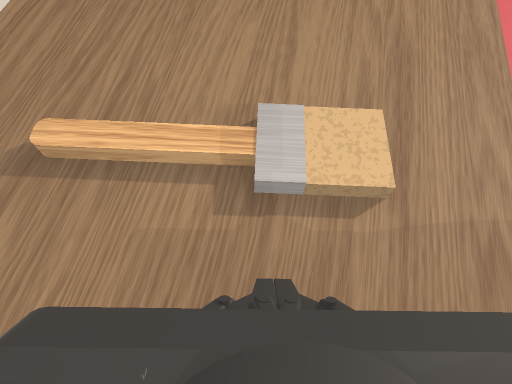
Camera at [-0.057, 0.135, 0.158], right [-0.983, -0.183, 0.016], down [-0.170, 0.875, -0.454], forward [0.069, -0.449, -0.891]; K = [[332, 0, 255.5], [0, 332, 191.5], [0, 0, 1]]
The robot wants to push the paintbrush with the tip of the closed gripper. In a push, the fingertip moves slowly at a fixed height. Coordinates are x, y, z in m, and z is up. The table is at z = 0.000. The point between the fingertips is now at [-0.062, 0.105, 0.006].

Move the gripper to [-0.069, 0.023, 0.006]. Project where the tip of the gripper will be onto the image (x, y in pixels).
[308, 143]

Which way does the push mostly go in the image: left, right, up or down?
up

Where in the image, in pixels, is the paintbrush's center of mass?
[251, 146]

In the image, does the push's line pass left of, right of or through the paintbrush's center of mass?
Right of it

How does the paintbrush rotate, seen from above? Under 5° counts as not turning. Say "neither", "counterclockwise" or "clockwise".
counterclockwise

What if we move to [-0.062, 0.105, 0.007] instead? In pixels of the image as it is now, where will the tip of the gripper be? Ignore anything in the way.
[273, 288]
